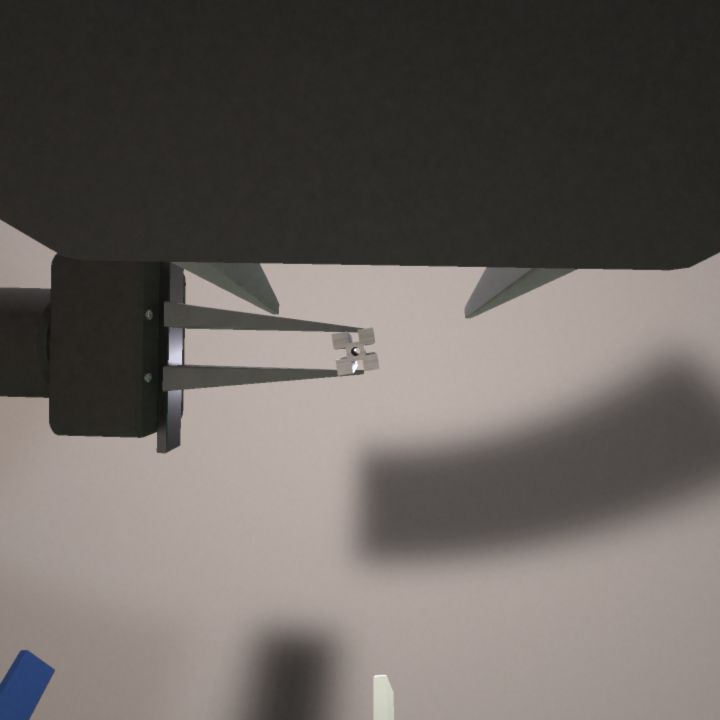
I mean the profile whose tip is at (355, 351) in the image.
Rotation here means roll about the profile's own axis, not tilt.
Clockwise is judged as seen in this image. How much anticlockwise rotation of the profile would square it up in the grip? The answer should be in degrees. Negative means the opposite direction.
-11
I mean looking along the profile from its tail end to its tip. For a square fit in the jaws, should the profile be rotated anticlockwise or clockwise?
anticlockwise
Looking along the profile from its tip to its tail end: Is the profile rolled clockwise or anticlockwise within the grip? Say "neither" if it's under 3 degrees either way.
anticlockwise
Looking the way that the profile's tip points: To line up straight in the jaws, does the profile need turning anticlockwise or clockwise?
anticlockwise
